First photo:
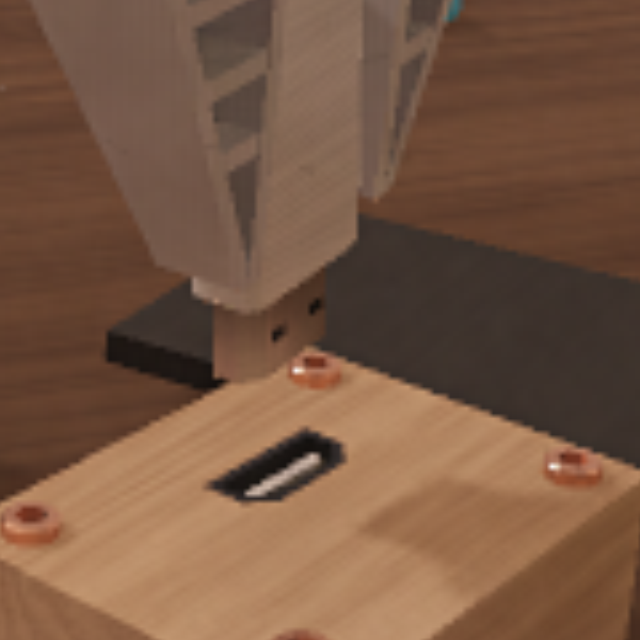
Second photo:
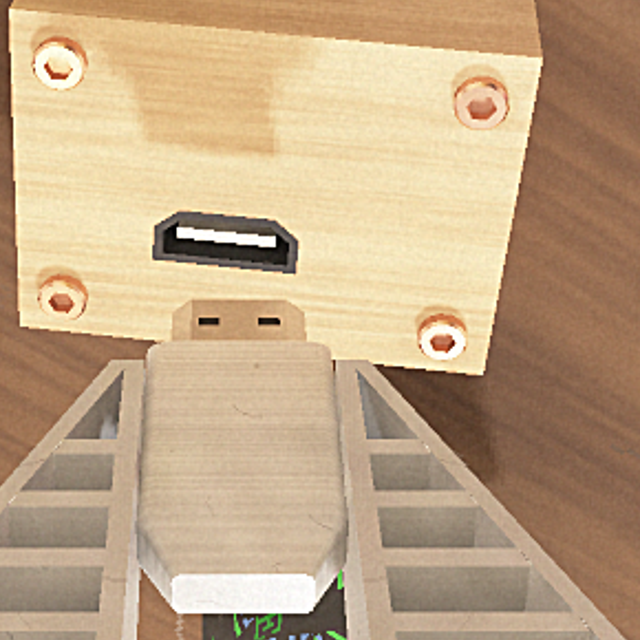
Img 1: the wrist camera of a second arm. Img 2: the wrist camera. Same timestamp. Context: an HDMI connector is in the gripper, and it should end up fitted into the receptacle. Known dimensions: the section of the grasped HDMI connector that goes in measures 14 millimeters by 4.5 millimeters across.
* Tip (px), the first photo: (276, 352)
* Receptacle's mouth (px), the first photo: (284, 468)
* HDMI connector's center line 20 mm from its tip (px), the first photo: (276, 160)
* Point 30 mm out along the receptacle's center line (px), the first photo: (303, 183)
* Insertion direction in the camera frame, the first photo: [-0.01, 0.92, 0.39]
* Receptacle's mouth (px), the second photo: (225, 241)
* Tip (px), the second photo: (238, 314)
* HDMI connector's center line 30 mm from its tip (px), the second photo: (241, 513)
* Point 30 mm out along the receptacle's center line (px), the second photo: (193, 412)
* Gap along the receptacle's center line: 13.8 mm
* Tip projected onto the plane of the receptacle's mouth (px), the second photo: (250, 242)
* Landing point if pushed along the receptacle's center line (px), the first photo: (268, 479)

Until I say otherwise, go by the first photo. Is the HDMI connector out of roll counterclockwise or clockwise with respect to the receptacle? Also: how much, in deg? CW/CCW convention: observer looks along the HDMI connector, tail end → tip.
Counterclockwise, 2.8°

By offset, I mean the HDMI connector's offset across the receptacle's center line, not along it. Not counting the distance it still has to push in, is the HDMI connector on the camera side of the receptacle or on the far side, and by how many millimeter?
On the camera side, 2.4 mm.

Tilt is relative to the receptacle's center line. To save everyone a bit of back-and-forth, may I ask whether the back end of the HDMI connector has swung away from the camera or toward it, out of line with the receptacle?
Toward

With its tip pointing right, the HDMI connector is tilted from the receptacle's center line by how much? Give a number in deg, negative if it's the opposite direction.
3.1

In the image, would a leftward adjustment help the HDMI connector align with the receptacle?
No

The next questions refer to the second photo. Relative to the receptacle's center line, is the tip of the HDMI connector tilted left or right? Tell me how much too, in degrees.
Left, 6.1°

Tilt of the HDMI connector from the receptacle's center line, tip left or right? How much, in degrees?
Left, 6.1°
